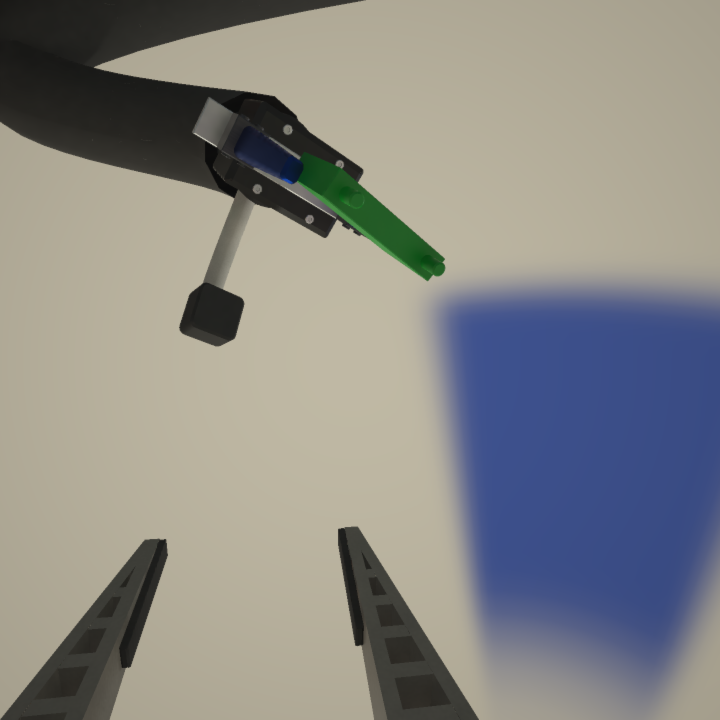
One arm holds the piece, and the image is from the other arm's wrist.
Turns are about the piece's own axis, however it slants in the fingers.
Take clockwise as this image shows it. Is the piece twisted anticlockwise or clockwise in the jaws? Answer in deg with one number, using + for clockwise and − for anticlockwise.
7
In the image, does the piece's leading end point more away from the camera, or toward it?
toward
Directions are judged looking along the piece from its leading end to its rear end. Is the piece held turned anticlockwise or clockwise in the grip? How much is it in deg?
7° clockwise
